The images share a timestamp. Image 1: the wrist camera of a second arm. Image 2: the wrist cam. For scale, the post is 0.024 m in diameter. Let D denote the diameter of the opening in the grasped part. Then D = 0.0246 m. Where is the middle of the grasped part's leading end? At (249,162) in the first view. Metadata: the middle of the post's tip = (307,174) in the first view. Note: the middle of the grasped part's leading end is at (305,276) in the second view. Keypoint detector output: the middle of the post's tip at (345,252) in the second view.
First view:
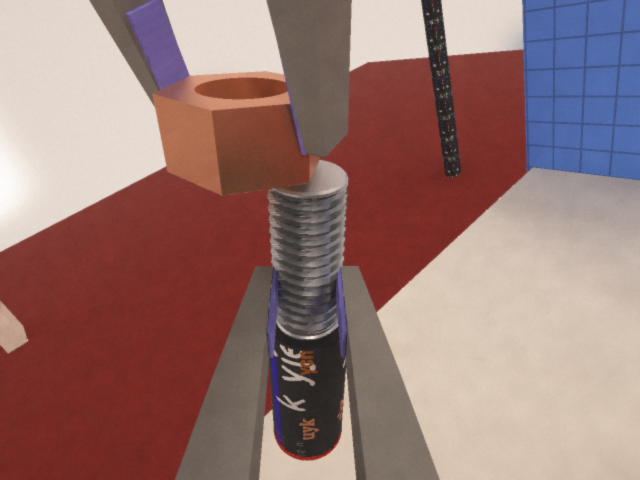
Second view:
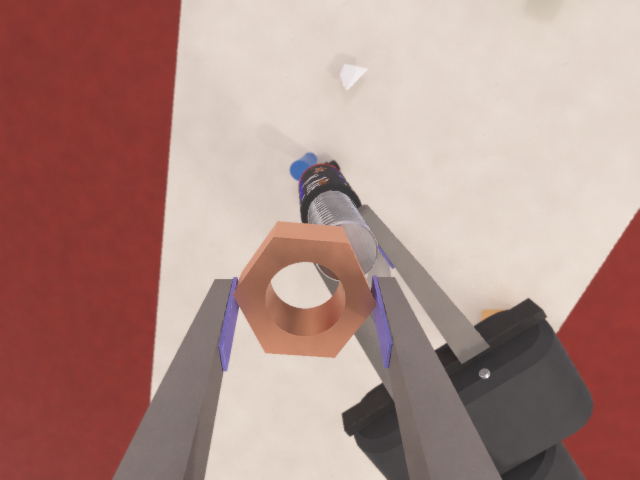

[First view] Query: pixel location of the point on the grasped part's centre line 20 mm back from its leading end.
(243,89)

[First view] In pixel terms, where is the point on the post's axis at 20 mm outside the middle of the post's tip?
(307,103)

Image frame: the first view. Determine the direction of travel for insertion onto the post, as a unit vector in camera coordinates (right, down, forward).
[-0.02, 0.82, 0.57]

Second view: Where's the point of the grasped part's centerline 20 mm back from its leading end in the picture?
(305,299)

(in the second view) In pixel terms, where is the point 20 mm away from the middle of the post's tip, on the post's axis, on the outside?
(353,274)

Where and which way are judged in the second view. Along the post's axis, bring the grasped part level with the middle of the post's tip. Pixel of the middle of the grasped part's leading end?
(305,273)

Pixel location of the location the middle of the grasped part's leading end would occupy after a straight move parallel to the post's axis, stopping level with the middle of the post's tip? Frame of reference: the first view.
(250,171)

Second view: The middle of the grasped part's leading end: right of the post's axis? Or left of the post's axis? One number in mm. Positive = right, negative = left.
-15.8

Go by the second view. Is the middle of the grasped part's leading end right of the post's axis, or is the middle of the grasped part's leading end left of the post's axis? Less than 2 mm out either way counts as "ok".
left

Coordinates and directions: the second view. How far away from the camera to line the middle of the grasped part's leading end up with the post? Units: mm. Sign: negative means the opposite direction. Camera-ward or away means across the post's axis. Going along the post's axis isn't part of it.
-4.6

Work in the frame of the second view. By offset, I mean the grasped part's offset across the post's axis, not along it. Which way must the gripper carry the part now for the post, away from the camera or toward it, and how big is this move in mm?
Toward the camera, 4.6 mm.

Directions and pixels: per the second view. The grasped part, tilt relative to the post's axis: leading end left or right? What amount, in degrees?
right, 1.1°

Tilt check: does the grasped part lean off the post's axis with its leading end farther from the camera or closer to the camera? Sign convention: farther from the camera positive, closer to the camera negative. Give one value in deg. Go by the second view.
2.1

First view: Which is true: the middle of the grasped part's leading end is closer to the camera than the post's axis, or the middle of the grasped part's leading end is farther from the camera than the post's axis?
farther

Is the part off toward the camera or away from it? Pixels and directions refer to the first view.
away
